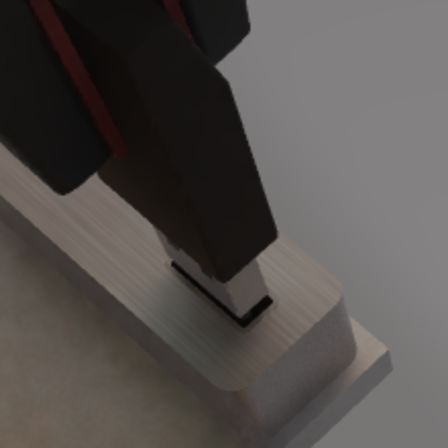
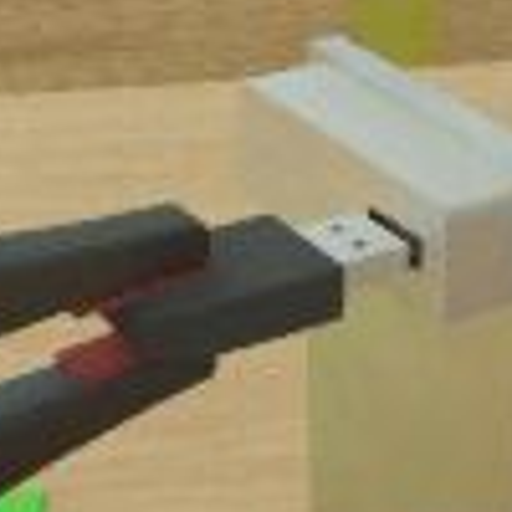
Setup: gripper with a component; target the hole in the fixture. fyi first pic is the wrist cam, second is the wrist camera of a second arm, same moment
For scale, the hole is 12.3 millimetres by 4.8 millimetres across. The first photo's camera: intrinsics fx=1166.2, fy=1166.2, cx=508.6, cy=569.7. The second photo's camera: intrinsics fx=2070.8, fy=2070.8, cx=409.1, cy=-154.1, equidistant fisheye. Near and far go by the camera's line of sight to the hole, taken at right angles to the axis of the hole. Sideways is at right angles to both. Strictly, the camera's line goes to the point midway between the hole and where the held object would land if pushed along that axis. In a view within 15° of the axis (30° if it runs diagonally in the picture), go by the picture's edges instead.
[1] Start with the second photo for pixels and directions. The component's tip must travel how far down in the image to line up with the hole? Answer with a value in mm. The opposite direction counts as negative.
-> 0
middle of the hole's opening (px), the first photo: x=221, y=282
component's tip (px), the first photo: x=217, y=273
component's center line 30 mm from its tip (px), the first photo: x=134, y=81
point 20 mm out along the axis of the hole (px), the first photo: x=172, y=169
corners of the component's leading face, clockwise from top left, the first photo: x=166, y=255, x=196, y=229, x=270, y=292, x=240, y=319
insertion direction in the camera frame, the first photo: [0.00, 0.31, 0.95]
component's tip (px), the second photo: x=383, y=242
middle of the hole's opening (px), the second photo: x=395, y=238
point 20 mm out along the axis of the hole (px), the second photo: x=266, y=275
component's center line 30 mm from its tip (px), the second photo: x=186, y=298
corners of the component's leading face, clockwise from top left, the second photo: x=359, y=210, x=410, y=244, x=409, y=274, x=358, y=240
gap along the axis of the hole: 2 mm
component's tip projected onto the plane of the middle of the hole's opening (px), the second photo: x=395, y=238
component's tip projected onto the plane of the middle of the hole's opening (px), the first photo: x=221, y=282
